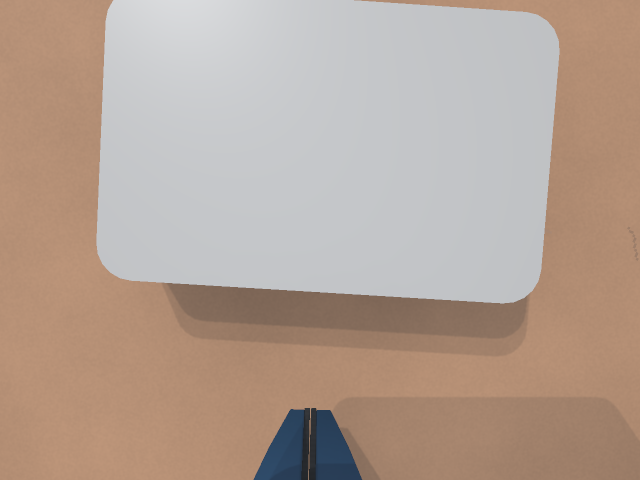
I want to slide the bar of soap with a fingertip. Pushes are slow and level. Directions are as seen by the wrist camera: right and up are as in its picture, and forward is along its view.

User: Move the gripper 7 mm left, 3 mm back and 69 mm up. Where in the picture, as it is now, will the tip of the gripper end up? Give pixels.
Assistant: [277, 107]

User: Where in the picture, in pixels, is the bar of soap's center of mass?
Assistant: [325, 156]

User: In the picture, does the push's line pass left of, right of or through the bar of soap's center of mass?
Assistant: Left of it

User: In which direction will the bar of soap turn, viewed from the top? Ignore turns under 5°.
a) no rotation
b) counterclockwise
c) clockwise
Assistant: c
